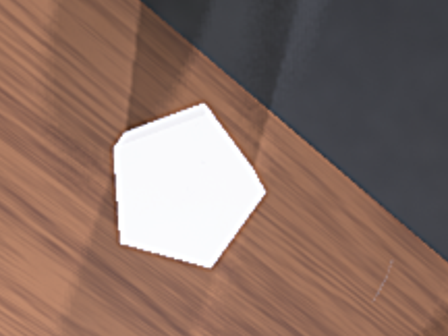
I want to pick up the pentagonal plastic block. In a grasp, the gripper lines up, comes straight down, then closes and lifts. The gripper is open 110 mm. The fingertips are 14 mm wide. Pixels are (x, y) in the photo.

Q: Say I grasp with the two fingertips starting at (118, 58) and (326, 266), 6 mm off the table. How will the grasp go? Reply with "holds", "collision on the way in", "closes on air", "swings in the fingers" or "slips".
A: holds
